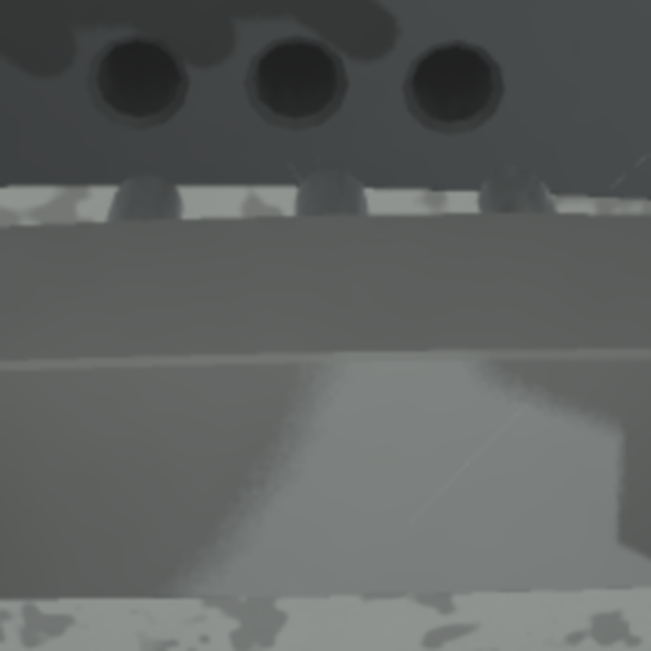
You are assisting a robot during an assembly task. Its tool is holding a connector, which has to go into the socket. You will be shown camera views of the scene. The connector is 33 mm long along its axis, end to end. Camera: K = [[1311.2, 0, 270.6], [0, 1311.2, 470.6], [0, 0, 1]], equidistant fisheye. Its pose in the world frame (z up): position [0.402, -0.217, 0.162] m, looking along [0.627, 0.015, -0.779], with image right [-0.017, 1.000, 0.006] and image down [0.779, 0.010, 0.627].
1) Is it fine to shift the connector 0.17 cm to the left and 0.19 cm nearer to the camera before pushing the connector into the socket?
Not yet. Tilt the connector's back end 5° further from the camera, pivoting on its leading end. Twist it 3° clockwise, as seen from its back end. Then make that move, and push it straight in.

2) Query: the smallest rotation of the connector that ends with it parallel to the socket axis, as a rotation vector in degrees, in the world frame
[-1, 5, 0]

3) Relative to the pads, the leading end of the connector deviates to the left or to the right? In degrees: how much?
2° right
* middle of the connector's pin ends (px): (330, 202)
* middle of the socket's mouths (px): (296, 83)
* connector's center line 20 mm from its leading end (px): (340, 348)
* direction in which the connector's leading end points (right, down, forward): [0.02, -0.56, 0.83]
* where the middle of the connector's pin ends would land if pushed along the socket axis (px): (321, 105)
